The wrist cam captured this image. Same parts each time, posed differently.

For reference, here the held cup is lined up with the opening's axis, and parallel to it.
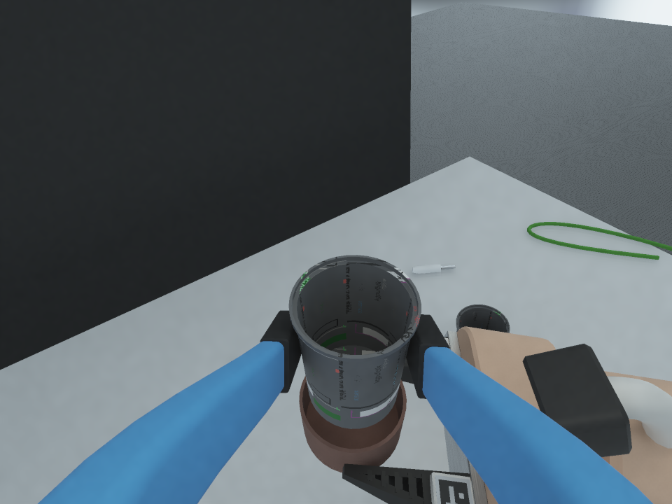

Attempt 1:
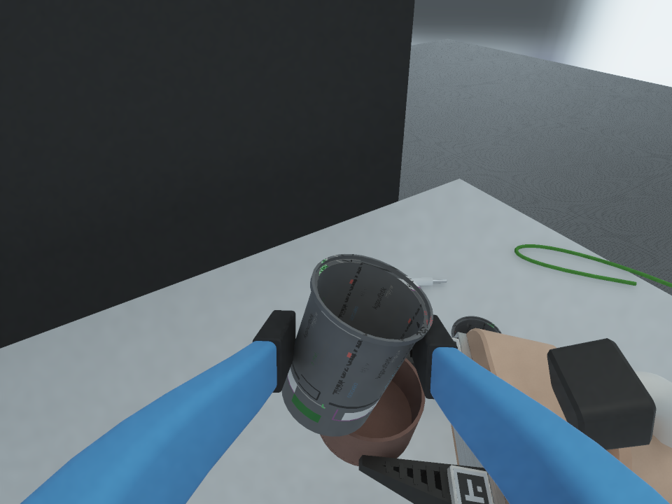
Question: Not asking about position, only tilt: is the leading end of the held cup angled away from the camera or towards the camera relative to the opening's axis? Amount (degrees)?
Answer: towards, 9°

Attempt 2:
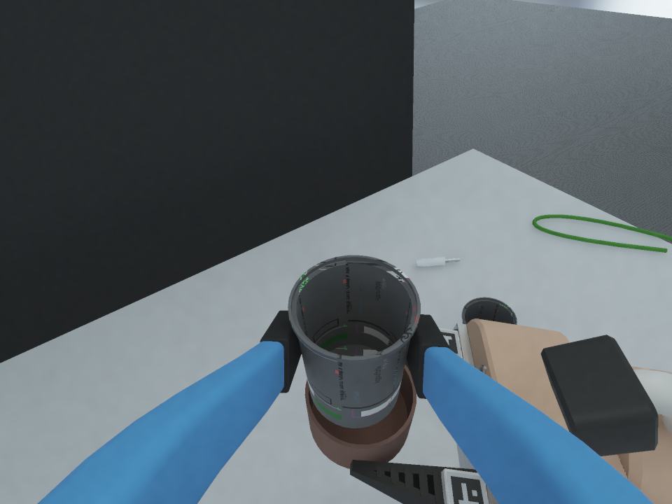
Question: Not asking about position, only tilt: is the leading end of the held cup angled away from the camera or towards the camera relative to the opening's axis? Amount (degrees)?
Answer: 0°
